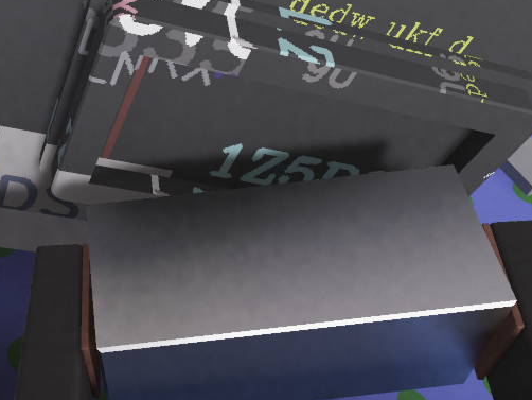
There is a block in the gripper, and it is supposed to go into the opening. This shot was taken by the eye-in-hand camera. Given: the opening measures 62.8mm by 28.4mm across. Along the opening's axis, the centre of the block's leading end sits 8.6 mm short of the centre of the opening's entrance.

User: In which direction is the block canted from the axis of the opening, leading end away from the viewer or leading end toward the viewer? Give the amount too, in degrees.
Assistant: 1° away
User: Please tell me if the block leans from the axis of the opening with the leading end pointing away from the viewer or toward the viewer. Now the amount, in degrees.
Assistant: 1° away
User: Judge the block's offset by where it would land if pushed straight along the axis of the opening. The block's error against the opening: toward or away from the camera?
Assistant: Away
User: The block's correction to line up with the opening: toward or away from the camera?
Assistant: Toward
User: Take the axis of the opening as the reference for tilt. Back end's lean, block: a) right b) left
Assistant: a
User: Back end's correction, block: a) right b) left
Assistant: b
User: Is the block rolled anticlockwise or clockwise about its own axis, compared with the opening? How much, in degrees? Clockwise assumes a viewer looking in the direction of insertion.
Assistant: 21° anticlockwise
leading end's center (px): [263, 230]
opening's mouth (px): [289, 159]
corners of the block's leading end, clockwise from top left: [88, 204], [448, 164], [413, 253], [102, 288]
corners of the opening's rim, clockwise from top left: [139, 55], [495, 134], [398, 235], [88, 183]
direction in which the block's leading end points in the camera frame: [-0.10, -0.81, 0.58]
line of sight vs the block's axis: 53°
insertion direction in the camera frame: [-0.06, -0.83, 0.56]
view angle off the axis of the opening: 49°
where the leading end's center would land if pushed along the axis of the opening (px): [256, 192]
